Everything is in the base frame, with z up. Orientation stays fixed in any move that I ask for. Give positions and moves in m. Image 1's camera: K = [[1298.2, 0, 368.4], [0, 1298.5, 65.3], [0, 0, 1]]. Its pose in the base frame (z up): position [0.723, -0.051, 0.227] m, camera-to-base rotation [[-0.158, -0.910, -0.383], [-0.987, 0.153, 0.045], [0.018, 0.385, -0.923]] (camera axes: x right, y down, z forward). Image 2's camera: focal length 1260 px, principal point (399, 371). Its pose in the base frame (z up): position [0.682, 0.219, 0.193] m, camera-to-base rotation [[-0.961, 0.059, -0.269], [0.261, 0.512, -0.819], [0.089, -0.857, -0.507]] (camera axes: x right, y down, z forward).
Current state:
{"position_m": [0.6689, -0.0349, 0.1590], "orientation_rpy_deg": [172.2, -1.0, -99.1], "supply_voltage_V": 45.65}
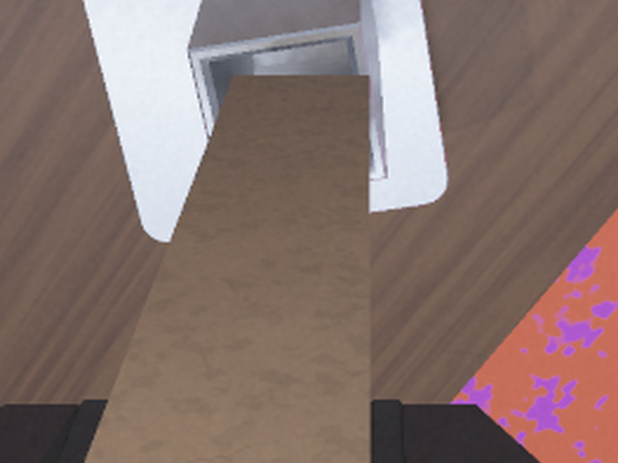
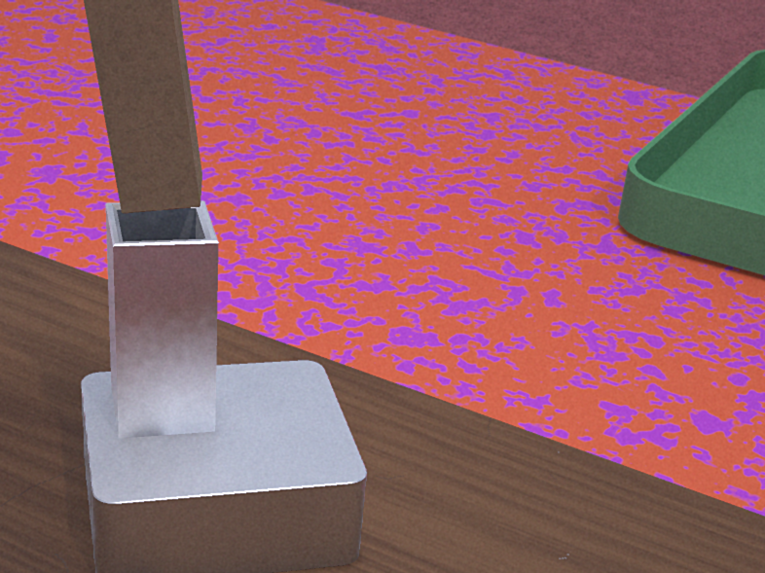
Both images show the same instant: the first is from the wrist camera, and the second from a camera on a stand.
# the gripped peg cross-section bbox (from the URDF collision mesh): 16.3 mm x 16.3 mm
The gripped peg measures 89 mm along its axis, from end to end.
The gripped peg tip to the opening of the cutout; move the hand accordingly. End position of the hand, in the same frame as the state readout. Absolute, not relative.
[0.6697, -0.0332, 0.1537]
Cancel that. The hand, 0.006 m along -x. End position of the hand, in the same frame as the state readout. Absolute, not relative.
[0.6629, -0.0349, 0.1590]
